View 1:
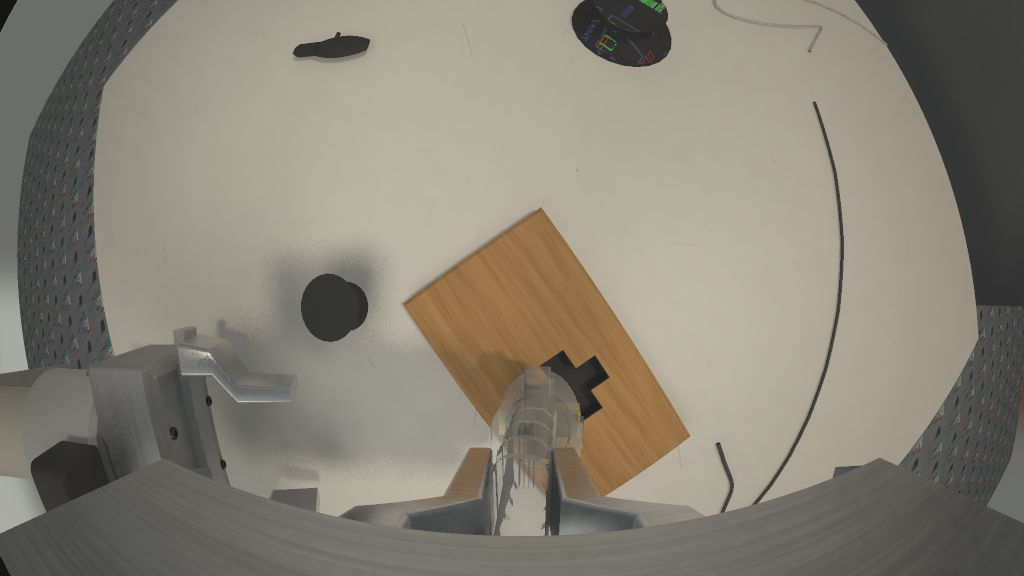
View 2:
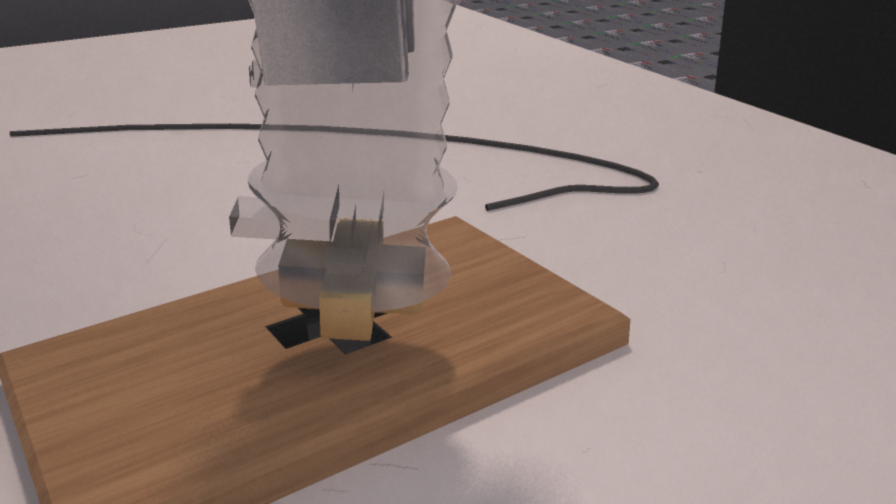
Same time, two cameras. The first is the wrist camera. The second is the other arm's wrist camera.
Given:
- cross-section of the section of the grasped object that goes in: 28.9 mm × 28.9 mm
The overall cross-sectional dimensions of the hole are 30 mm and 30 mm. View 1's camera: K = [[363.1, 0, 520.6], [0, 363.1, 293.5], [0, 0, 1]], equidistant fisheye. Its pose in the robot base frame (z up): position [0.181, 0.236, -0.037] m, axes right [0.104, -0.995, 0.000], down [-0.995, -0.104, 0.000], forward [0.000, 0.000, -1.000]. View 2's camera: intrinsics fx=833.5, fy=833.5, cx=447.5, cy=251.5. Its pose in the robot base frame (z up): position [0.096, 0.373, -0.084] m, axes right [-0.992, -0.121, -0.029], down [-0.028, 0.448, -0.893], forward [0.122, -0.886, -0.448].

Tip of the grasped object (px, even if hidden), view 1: (541, 412)
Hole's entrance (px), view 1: (571, 387)
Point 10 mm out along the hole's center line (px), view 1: (575, 394)
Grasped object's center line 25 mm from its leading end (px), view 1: (535, 443)
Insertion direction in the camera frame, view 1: [0.00, 0.00, 1.00]
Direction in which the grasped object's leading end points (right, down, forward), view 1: [0.13, -0.09, 0.99]
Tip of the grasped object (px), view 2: (354, 297)
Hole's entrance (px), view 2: (337, 316)
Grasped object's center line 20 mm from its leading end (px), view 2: (353, 216)
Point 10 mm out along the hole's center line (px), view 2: (333, 278)
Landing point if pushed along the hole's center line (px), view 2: (358, 347)
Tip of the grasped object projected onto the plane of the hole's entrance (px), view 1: (539, 403)
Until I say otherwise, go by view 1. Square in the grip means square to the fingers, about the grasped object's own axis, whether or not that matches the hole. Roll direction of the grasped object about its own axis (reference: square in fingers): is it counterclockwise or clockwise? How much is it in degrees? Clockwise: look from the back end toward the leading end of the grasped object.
0°
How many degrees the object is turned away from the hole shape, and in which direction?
35° clockwise
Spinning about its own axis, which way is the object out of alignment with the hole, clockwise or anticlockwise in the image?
It's out clockwise.
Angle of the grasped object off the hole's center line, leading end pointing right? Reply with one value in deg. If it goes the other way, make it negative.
9
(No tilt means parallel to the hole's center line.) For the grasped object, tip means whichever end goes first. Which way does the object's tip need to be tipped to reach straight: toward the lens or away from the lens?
Away from the lens, by 3°.
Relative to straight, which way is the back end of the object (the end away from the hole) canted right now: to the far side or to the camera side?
Far side
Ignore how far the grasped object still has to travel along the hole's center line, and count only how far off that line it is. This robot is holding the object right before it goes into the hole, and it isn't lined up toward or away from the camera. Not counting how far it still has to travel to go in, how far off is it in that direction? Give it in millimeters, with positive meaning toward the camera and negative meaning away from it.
-2 mm
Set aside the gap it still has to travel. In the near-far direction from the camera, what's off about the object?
It's too far from the camera.
